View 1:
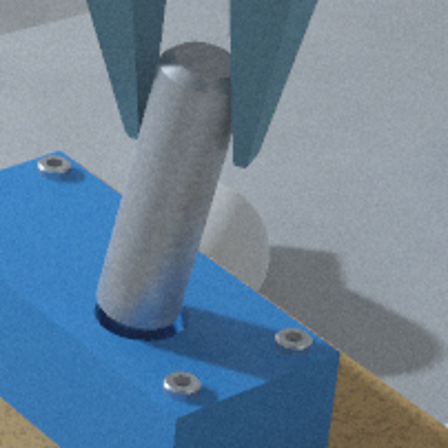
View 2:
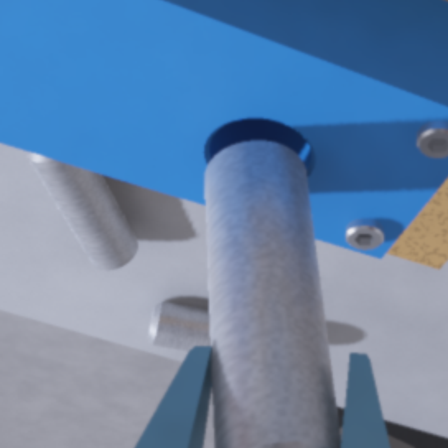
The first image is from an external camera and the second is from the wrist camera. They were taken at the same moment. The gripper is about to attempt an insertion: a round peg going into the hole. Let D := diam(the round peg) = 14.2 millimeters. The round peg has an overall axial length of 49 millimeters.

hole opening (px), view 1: [141, 314]
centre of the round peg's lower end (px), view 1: [135, 311]
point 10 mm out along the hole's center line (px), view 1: [146, 263]
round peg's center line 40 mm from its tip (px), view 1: [192, 110]
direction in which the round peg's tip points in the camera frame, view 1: [-0.18, 0.80, 0.57]
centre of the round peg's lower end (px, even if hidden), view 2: [255, 167]
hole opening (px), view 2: [259, 157]
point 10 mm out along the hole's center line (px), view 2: [253, 211]
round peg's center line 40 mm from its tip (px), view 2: [275, 414]
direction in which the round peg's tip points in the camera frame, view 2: [-0.16, -0.73, 0.67]
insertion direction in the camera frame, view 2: [-0.01, -0.75, 0.66]
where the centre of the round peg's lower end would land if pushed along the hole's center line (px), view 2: [255, 162]
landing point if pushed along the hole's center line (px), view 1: [134, 316]
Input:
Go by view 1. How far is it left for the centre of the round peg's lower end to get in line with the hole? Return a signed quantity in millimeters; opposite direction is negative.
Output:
-1
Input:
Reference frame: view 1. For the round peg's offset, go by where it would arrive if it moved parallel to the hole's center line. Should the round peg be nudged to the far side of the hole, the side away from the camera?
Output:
Yes
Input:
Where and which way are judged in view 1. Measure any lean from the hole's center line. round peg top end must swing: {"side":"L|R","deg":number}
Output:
{"side":"L","deg":9}
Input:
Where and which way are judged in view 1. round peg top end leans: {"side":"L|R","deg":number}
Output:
{"side":"R","deg":9}
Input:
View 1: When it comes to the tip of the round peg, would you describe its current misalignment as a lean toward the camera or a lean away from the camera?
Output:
Away
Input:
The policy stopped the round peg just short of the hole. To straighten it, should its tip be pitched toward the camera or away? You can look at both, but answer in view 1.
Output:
Its tip should be pitched toward the camera.
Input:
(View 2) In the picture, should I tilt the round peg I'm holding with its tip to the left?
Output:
No
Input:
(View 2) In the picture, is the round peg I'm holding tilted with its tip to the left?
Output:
Yes
